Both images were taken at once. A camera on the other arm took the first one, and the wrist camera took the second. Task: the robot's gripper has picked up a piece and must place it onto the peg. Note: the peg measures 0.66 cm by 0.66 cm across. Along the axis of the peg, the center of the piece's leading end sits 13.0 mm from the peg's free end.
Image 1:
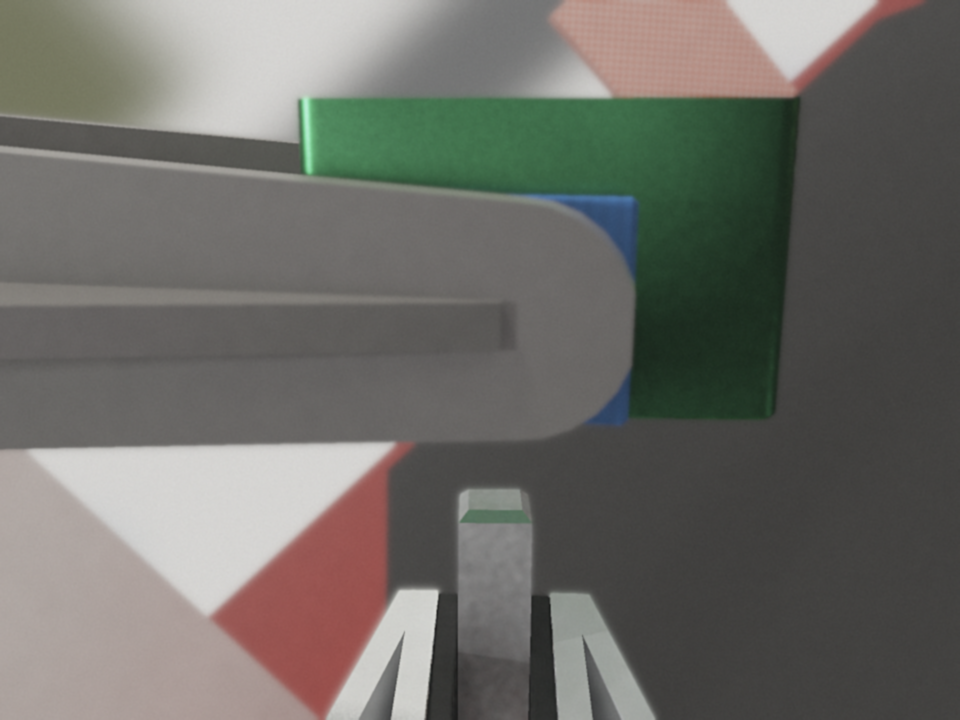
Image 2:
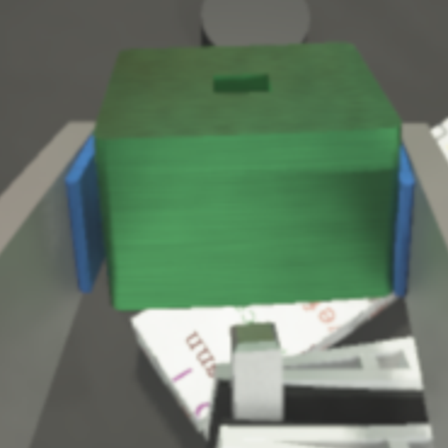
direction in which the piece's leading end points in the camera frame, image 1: [0.00, 0.97, 0.25]
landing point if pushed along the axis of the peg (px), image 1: (534, 497)
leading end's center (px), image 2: (245, 238)
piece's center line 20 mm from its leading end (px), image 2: (242, 98)
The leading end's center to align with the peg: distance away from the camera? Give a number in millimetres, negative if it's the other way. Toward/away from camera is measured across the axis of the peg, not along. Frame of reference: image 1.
-1
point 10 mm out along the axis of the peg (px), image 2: (253, 270)
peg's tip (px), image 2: (254, 332)
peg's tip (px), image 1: (494, 499)
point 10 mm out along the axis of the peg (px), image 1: (495, 394)
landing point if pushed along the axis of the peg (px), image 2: (248, 317)
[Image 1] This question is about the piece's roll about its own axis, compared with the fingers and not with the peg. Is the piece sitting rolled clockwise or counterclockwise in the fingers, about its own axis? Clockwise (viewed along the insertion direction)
counterclockwise
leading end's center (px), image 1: (537, 360)
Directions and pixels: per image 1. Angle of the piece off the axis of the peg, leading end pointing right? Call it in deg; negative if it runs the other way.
0
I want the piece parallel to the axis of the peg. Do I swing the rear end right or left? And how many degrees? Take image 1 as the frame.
0°
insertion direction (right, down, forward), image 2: [0.00, 0.97, 0.25]
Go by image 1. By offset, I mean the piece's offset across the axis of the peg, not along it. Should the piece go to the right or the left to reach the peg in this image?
The left
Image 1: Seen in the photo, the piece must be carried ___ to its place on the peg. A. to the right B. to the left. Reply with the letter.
B
